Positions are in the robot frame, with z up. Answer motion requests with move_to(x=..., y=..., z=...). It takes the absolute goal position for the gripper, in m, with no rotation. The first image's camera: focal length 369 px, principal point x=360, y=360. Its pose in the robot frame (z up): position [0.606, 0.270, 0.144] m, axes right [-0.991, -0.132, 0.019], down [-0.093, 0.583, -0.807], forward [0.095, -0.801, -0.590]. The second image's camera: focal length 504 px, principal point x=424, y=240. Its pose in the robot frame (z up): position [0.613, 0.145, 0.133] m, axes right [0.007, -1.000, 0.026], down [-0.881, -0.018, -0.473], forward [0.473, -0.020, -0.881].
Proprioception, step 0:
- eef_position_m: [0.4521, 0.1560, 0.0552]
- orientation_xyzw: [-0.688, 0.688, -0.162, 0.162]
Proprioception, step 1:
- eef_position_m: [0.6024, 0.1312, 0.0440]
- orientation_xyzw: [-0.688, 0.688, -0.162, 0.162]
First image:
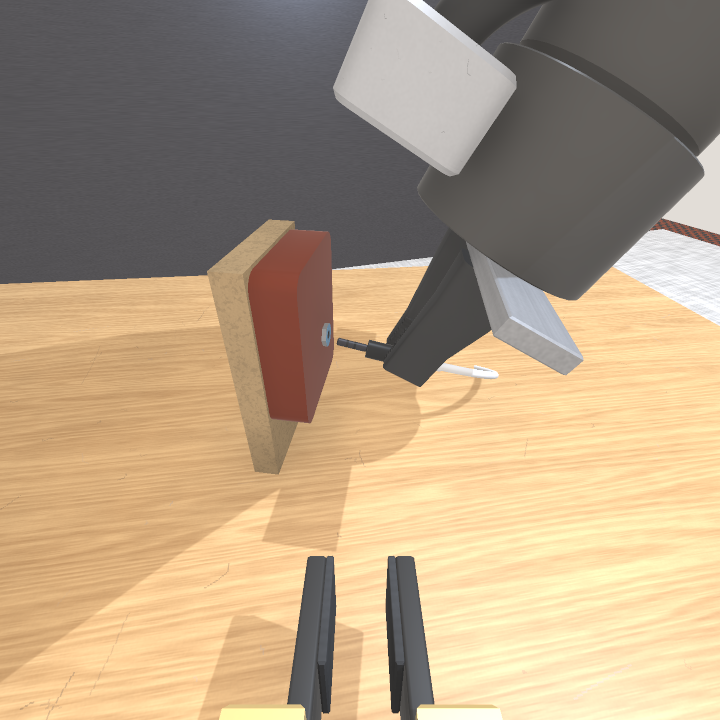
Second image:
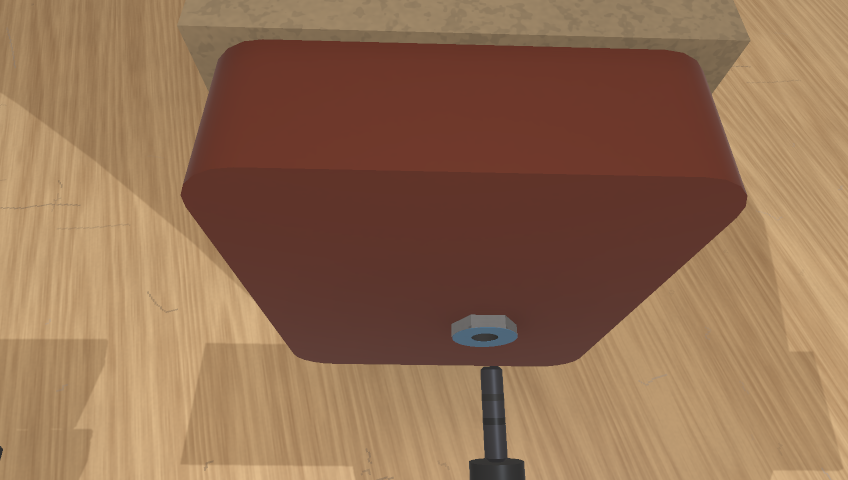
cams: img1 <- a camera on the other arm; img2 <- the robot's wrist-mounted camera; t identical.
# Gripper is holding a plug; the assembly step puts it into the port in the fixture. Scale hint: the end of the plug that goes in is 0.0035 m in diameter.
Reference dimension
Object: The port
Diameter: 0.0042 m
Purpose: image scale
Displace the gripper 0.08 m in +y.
move_to(x=0.6024, y=0.2112, z=0.0440)
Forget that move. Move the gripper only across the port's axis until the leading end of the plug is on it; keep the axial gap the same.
move_to(x=0.6024, y=0.1325, z=0.0478)
